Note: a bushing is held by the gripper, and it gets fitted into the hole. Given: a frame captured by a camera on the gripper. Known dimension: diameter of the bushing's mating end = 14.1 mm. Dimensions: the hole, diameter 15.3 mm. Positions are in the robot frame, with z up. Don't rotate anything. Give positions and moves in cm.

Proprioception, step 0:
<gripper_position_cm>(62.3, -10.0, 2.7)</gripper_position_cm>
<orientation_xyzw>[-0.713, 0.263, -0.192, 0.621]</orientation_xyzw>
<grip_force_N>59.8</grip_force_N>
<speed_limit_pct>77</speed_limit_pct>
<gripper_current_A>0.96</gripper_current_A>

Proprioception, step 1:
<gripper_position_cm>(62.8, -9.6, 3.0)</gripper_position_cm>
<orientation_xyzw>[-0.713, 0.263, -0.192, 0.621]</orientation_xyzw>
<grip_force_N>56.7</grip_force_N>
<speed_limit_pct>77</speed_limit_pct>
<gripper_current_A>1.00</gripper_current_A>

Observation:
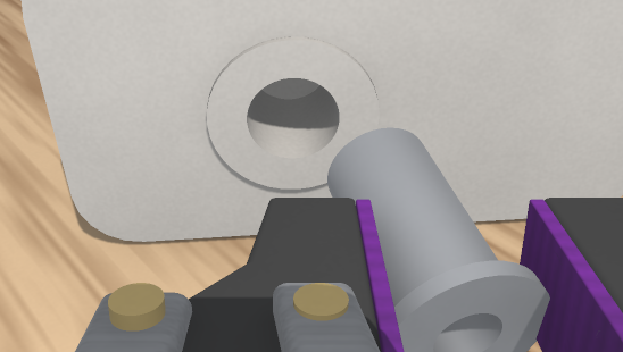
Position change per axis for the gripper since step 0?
(0.5, 0.4, 0.3)

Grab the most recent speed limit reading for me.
77%
